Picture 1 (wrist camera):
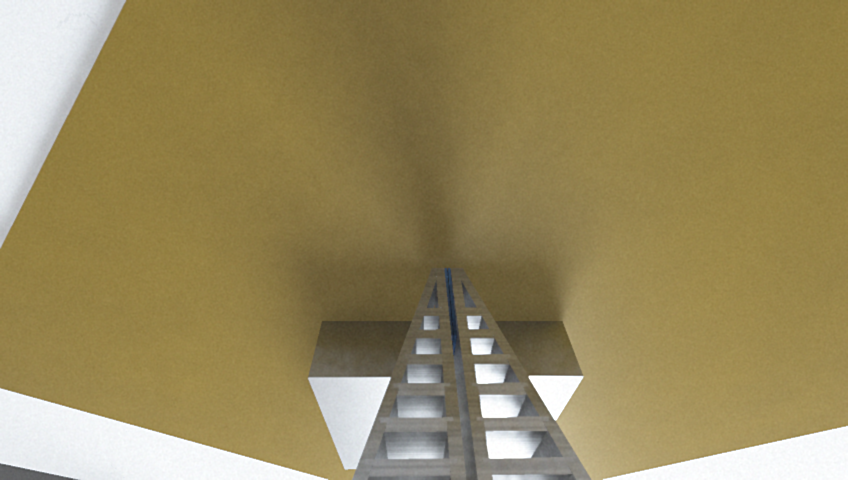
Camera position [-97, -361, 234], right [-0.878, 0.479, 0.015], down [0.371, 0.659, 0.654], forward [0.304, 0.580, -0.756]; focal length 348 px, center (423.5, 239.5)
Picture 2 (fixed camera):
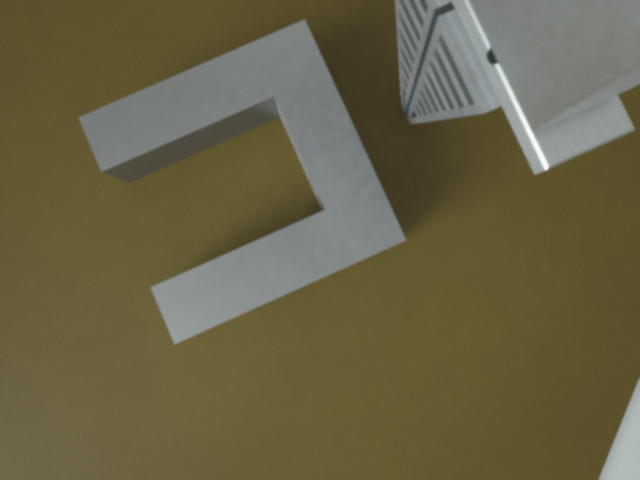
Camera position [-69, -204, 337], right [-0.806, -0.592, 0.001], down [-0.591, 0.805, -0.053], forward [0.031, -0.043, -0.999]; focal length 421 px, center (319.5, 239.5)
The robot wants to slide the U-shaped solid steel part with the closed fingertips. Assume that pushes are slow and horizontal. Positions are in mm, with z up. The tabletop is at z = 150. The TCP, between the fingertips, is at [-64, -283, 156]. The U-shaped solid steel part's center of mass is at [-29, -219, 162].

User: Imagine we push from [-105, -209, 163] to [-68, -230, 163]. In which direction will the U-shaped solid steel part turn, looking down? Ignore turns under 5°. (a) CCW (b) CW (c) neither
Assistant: a
